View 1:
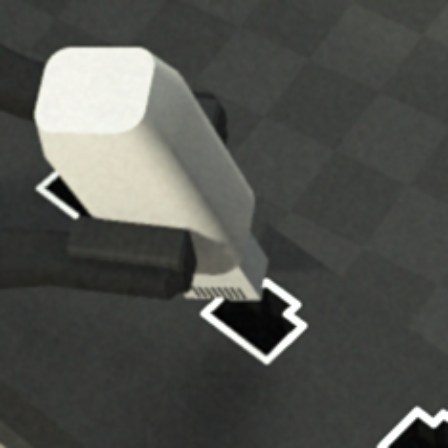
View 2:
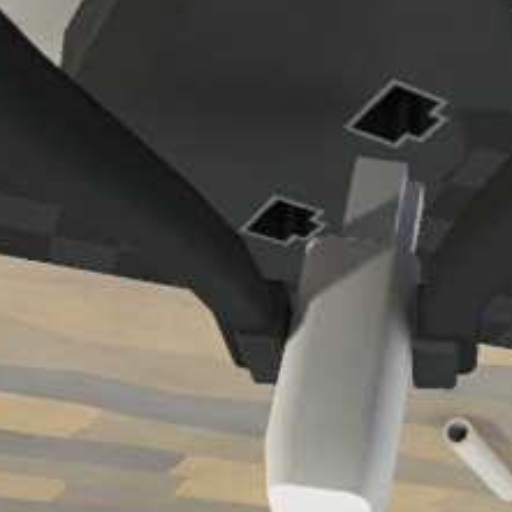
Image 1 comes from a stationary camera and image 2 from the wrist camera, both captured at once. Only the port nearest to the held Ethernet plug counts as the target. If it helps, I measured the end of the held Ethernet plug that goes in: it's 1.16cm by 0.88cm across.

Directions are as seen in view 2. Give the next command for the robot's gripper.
Tilt the held Ethernet plug's rear end 7° right and 9° farther from the camera, pivoting on its tip. Turn it 33° clockwise, as seen from its rear end. Move the held Ethernet plug 1.4 mm right and 1.9 mm farther from the camera. Then guide it straight in.
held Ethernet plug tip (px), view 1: (227, 279)
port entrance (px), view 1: (253, 319)
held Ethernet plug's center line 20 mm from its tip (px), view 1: (180, 211)
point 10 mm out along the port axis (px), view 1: (245, 283)
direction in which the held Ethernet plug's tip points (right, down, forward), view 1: [0.17, 0.33, 0.93]
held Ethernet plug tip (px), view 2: (382, 187)
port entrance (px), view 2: (394, 114)
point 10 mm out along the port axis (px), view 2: (393, 178)
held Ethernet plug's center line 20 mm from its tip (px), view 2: (359, 309)
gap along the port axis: 12.7 mm
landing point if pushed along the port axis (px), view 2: (385, 106)
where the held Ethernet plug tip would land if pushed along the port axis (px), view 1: (239, 325)
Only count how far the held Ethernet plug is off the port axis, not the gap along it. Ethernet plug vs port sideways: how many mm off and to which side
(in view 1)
2.3 mm, left
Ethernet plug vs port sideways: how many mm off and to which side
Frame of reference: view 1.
2.3 mm, left
